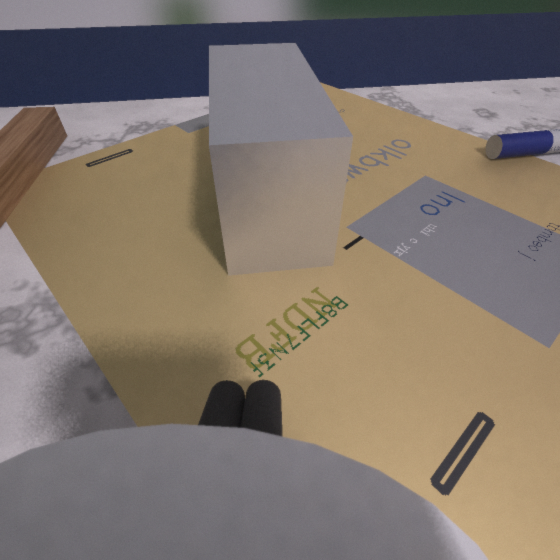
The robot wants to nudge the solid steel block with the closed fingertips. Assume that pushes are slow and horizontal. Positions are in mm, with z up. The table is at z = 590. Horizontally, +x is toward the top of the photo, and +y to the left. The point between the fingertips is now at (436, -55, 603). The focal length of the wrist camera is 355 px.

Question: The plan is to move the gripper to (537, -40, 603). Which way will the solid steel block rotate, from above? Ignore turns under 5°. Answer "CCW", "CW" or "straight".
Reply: CW

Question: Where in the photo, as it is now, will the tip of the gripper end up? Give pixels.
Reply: (229, 215)

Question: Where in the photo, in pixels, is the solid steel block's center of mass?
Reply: (265, 145)

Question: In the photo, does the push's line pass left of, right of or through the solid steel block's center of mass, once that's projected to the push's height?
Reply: Left of it

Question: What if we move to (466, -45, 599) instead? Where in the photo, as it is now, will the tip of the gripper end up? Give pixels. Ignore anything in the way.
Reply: (224, 333)

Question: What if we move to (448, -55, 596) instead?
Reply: (249, 379)

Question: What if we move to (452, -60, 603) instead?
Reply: (262, 358)

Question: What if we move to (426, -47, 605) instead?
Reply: (216, 430)
